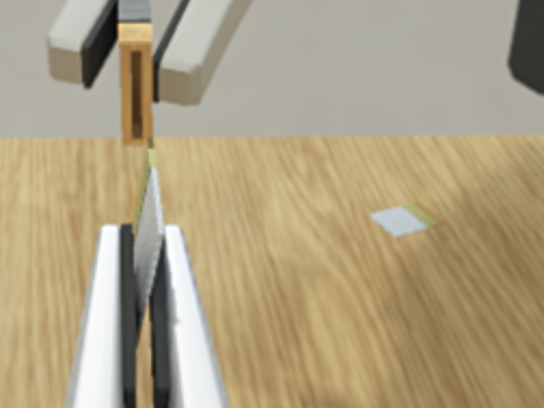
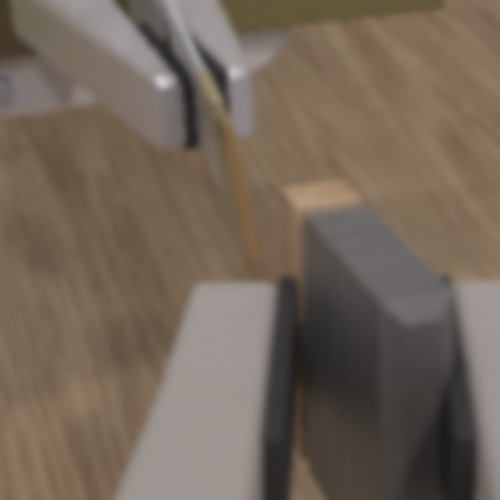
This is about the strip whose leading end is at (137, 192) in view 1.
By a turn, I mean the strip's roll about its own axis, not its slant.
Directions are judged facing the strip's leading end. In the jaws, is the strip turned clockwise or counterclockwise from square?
counterclockwise
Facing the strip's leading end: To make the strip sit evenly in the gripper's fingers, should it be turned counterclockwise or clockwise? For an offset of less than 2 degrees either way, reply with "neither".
clockwise
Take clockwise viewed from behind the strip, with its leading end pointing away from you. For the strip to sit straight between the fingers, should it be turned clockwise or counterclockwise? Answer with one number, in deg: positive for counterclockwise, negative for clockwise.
10
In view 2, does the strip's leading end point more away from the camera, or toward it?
toward
